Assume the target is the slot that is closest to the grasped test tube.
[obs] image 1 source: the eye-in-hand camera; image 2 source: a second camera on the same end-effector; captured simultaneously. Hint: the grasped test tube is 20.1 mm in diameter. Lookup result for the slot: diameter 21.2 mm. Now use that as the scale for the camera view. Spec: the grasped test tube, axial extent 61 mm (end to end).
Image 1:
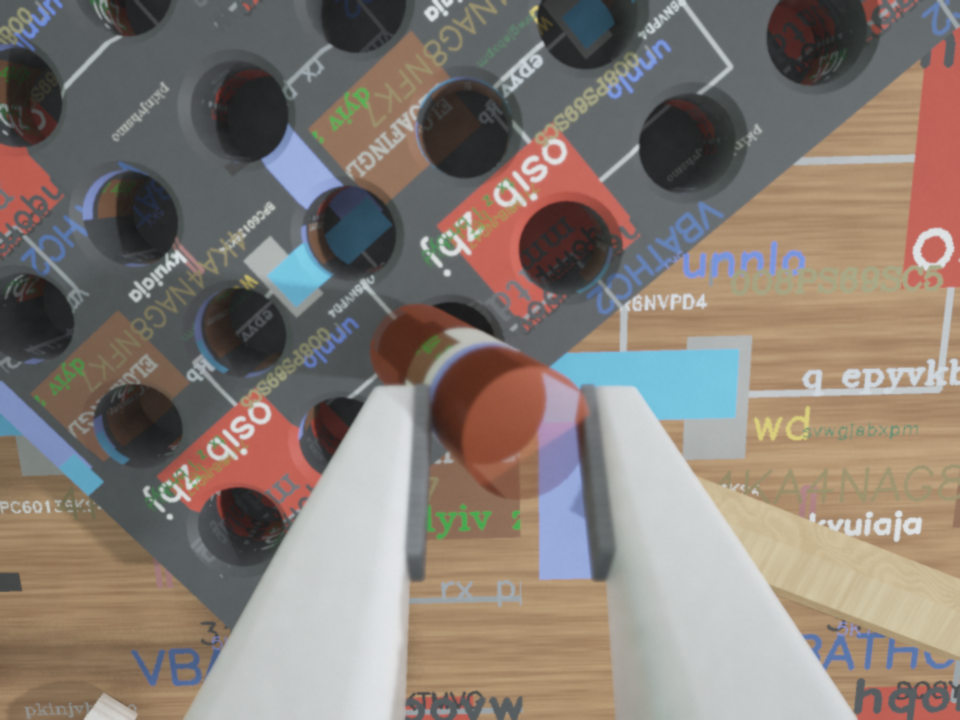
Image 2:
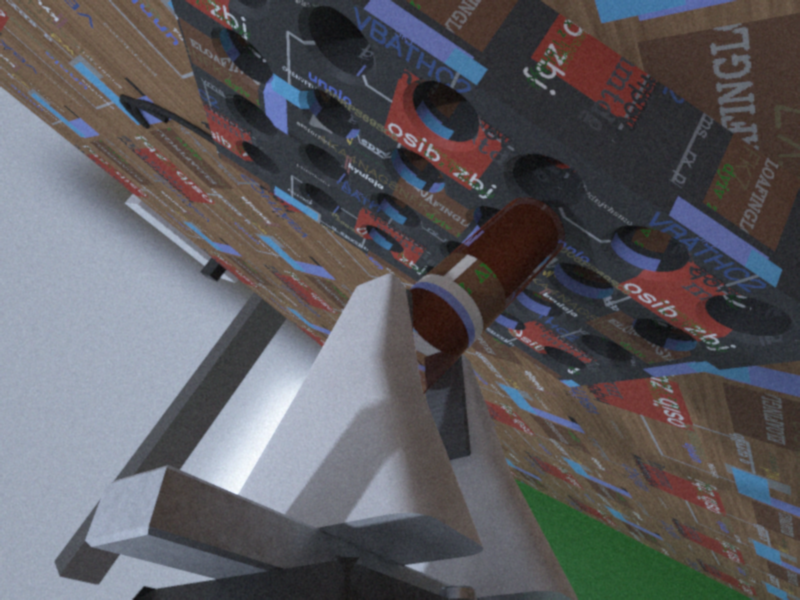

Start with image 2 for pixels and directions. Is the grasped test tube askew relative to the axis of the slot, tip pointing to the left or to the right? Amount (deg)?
right, 12°
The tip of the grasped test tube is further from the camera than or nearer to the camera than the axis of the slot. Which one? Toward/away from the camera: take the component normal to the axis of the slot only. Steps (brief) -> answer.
Image 2: tip at (534, 227), slot at (544, 187)
Image 1: tip at (414, 348), slot at (450, 348)
Let g be the gap along the axis, d the offset away from image 2's camera, and s the offset to the right in image 2
s ≈ 3.1 mm
In image 2 it looks 11.0 mm out along the axis: 0.81 g + 0.58 d - 0.01 s = 11.0
In image 1 it looks -7.8 mm across the axis (right is positive): -0.88 d - 0.48 s = -7.8
Solving: g = 8.5 mm, d = 7.2 mm
=> further
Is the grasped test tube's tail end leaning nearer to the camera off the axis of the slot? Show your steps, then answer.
If it were straight, the grasped test tube would be seen about 59° from end-on
It's seen about 44° from end-on
Its tail end leans 59 - 44 = 15° nearer to the camera, so its tip points further from the camera
=> yes
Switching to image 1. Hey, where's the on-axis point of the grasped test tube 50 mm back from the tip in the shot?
(499, 412)
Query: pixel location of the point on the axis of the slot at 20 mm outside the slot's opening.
(447, 370)
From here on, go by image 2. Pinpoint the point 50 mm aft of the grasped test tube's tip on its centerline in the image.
(424, 331)
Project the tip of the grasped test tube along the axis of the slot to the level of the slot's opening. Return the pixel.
(547, 205)
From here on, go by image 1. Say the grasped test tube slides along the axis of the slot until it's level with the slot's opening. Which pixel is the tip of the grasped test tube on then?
(417, 340)
